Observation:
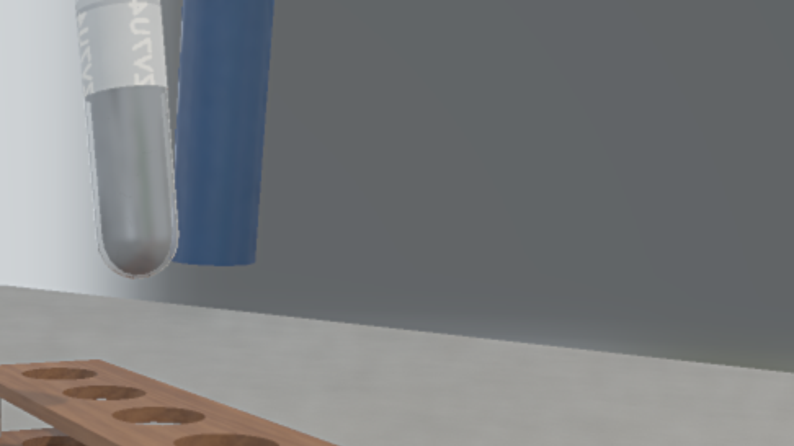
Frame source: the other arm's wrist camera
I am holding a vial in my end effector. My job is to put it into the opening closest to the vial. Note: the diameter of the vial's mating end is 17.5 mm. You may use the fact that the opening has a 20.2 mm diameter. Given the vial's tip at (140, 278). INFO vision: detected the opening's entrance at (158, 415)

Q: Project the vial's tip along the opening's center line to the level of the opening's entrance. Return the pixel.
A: (138, 413)

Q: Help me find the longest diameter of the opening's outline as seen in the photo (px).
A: 94

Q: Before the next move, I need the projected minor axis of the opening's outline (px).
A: 18

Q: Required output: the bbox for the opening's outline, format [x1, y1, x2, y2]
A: [111, 406, 205, 425]

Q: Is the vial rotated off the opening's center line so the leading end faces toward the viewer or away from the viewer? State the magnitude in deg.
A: 6.3 degrees toward

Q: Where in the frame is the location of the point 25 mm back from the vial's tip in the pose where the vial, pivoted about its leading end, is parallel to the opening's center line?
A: (143, 157)

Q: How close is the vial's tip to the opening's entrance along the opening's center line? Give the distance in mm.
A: 29.5 mm

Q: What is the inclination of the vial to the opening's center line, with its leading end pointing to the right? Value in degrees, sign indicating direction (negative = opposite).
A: 6.0

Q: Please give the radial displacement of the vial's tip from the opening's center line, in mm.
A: 4.8
